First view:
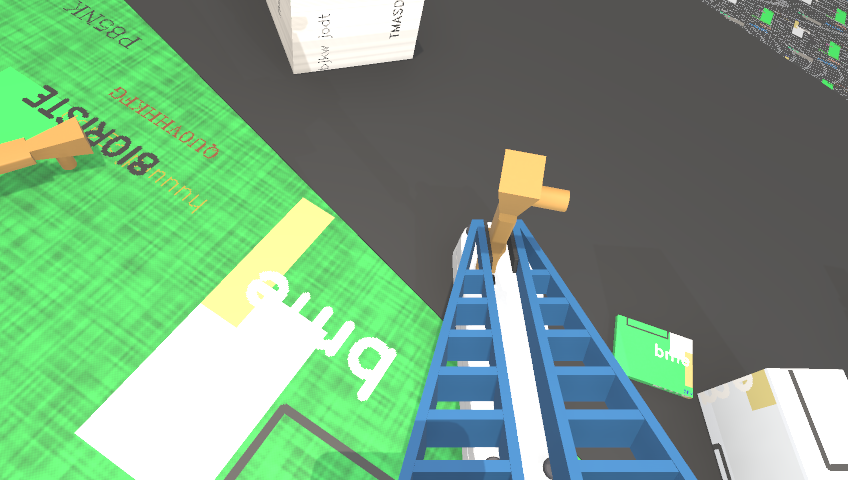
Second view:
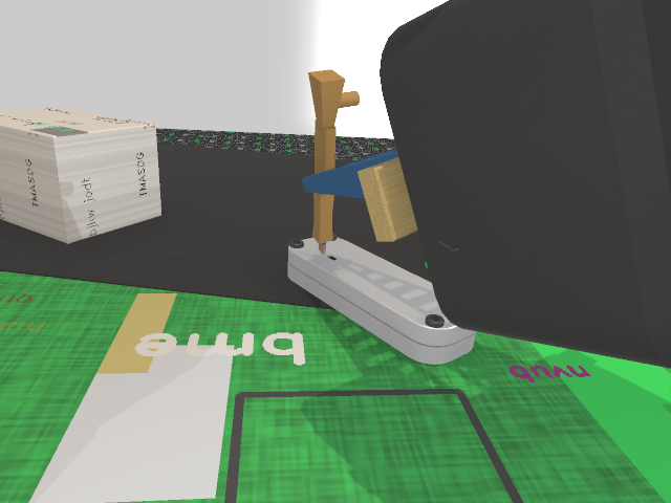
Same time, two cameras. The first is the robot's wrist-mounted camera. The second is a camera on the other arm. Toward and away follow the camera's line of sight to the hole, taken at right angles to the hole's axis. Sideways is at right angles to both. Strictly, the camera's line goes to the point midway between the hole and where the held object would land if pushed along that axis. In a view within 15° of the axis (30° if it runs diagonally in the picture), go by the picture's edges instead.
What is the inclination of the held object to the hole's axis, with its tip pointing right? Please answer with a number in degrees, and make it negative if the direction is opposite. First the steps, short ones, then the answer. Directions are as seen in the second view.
Tip at (322, 251)
50 mm back along its center line: (324, 146)
If it were straight, that would be at (328, 136)
The difference has a component of 3.0 px left
At about 2.57 px/mm, that's 3.0 / 2.57 = 1.2 mm
Its top leans asin(1.2 / 50) = 1° that way, so its tip points right
Final answer: +1

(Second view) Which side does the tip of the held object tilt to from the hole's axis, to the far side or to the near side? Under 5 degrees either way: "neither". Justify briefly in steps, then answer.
If it were straight, the held object would be seen about 68° from end-on
It's seen about 53° from end-on
Its top leans 68 - 53 = 15° to the near side, so its tip points to the far side
Final answer: Far side

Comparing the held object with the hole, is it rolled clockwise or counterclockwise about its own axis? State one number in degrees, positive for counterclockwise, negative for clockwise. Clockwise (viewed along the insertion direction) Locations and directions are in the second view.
-12
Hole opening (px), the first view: (492, 279)
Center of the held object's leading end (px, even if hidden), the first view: (484, 268)
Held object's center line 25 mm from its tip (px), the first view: (493, 246)
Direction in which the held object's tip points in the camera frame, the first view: [0.00, 0.33, 0.94]
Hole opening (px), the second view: (332, 258)
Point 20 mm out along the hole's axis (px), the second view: (335, 214)
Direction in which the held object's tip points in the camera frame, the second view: [-0.03, 0.79, 0.61]
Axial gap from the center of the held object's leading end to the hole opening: 2.7 mm
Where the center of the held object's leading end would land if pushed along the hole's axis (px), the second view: (321, 257)
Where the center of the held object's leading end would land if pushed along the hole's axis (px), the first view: (482, 271)
